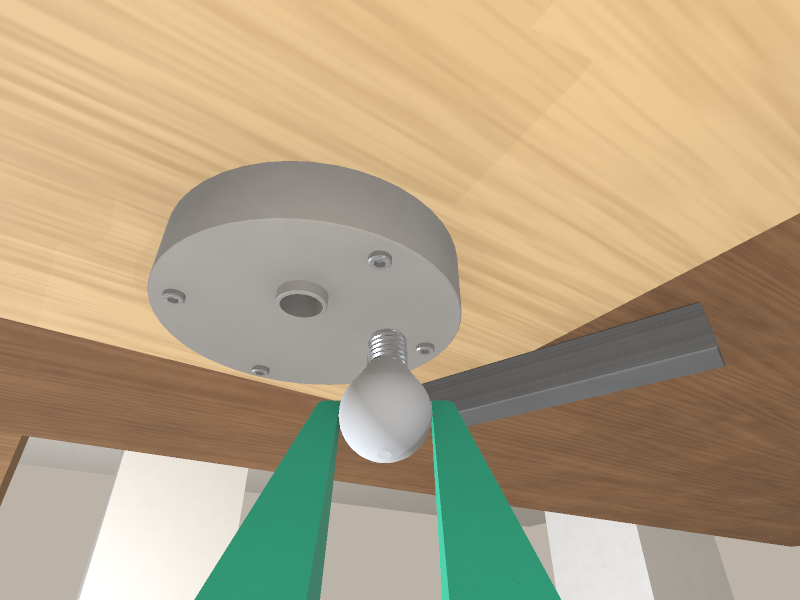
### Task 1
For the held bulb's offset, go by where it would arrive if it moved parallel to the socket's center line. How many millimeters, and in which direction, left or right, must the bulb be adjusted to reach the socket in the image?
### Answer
26.6 mm, left
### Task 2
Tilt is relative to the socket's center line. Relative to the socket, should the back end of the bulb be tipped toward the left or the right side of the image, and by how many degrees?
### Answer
Toward the right side, 2 degrees
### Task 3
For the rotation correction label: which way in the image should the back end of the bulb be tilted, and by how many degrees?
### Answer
Right, 2°
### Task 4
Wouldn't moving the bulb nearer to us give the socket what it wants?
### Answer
Yes
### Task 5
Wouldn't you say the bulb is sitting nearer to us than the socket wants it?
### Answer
No
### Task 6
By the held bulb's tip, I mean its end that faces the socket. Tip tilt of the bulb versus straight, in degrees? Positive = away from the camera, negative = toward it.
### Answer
+15°
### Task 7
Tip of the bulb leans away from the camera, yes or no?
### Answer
Yes
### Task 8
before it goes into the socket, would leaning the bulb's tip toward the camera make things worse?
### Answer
no
